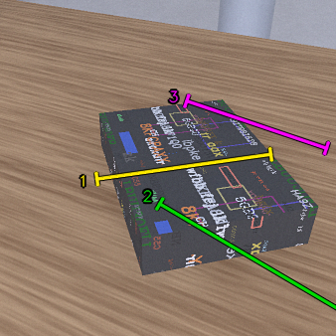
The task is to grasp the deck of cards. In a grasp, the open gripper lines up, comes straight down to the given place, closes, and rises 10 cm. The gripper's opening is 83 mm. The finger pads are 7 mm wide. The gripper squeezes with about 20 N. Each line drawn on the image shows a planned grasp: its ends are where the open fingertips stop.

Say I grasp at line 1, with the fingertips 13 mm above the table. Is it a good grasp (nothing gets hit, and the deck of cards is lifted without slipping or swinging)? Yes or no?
Yes
